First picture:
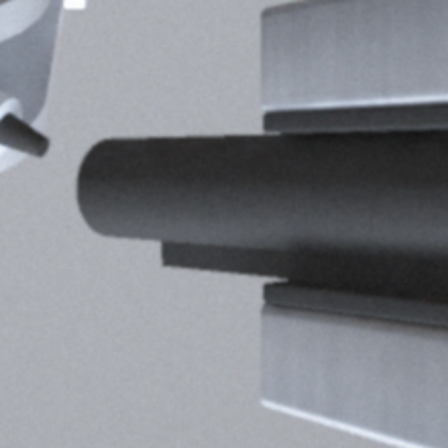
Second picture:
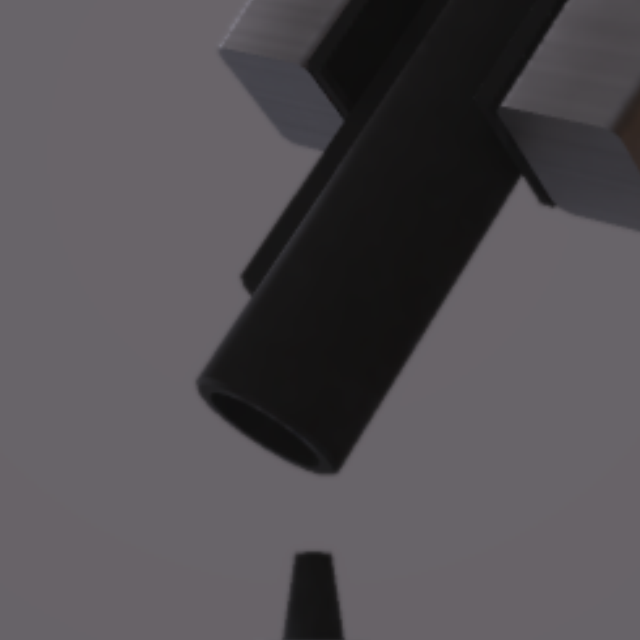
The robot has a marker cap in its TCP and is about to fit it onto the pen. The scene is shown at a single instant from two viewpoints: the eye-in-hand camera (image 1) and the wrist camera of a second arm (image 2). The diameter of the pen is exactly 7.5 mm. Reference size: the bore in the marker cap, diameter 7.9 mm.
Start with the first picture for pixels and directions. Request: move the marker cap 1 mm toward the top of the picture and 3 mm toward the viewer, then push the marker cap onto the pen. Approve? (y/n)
No. Tilt the marker cap's rear end 17° toward the bottom of the picture and 27° away from the viewer, pivoting on its leading end. Then make that move, and guide it straight on.
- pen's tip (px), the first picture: (44, 148)
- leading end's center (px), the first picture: (109, 187)
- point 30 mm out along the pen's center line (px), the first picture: (313, 278)
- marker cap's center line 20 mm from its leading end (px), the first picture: (271, 191)
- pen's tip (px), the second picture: (313, 554)
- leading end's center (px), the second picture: (264, 430)
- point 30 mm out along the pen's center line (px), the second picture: (313, 94)
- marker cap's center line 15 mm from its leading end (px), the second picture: (390, 234)
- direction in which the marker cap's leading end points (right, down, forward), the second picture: [-0.52, 0.78, -0.35]
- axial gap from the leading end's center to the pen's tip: 7 mm
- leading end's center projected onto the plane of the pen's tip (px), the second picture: (263, 550)
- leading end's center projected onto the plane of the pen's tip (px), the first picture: (52, 159)
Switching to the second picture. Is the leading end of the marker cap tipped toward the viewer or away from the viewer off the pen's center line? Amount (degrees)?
toward, 3°
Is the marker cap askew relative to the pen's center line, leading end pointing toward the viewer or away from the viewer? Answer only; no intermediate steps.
toward
